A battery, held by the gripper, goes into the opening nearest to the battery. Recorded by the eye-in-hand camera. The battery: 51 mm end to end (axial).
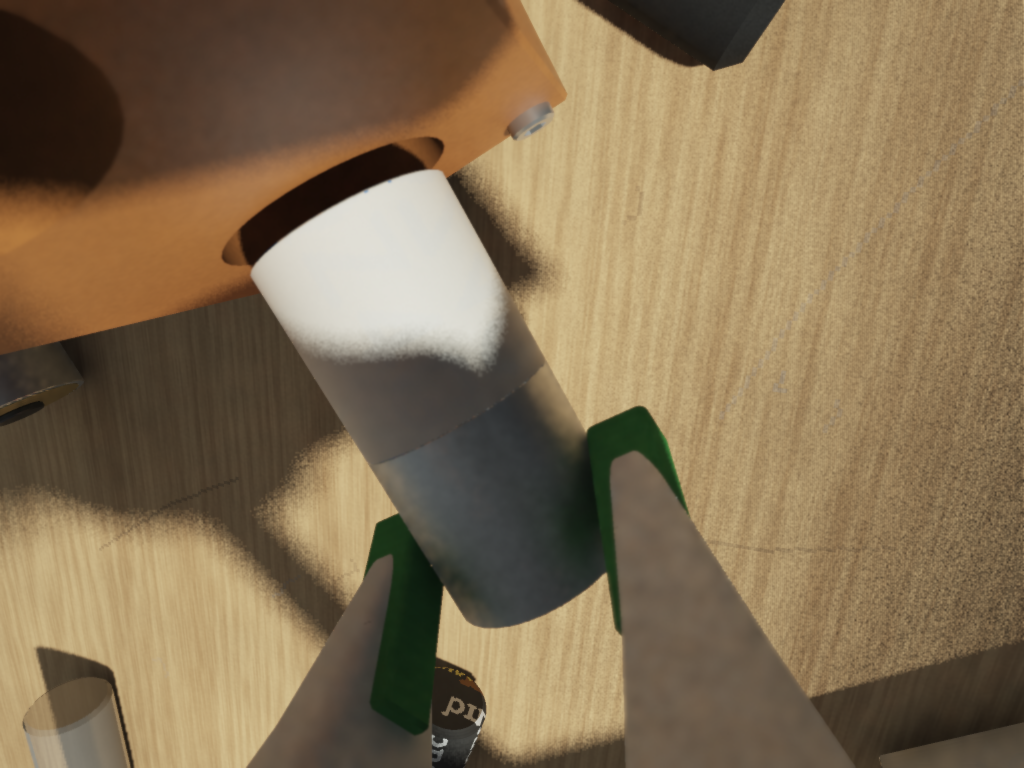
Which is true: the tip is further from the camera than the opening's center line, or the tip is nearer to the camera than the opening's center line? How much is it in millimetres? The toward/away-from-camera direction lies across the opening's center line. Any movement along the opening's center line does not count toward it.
Further, 1.2 mm

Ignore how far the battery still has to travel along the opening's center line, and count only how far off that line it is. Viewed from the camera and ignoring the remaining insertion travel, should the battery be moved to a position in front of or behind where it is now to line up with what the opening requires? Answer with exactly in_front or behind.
in_front
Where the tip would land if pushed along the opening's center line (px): [339, 207]
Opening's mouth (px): [338, 205]
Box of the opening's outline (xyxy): [222, 136, 444, 265]
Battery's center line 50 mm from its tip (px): [546, 560]
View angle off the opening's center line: 77°
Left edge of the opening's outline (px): [228, 264]
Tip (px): [349, 224]
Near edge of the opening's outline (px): [319, 173]
